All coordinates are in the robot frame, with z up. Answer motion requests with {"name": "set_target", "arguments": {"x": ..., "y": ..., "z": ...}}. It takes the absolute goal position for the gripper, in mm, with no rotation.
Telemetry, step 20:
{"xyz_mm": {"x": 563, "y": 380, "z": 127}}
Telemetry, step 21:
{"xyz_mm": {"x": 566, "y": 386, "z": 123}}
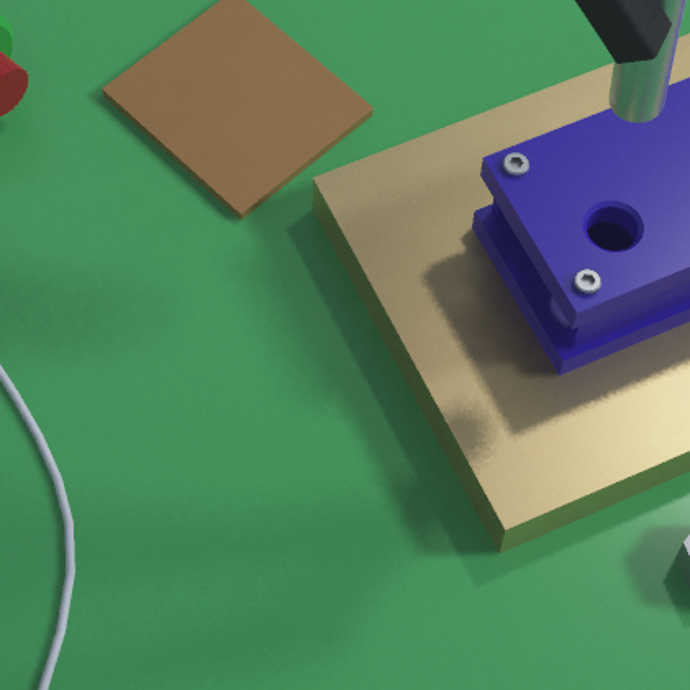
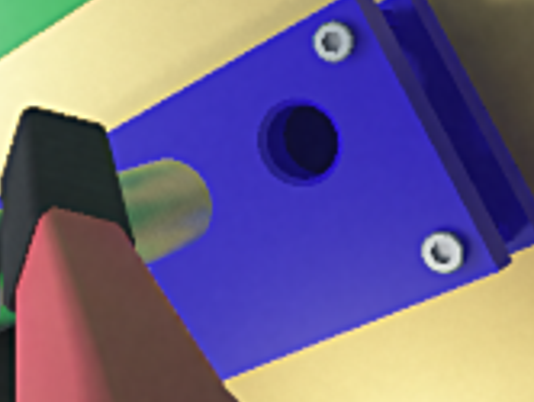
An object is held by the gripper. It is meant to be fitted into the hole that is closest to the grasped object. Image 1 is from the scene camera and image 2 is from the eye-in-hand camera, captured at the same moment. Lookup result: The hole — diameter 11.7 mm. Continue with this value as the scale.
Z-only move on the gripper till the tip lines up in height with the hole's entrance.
{"name": "set_target", "arguments": {"x": 566, "y": 386, "z": 79}}

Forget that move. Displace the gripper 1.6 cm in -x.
{"name": "set_target", "arguments": {"x": 550, "y": 386, "z": 123}}

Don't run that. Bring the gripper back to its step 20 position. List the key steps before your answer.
Now at {"x": 566, "y": 386, "z": 123}
Move by {"x": -3, "y": -6, "z": 4}
x: 566 - 3 = 563
y: 386 - 6 = 380
z: 123 + 4 = 127
So: {"name": "set_target", "arguments": {"x": 563, "y": 380, "z": 127}}
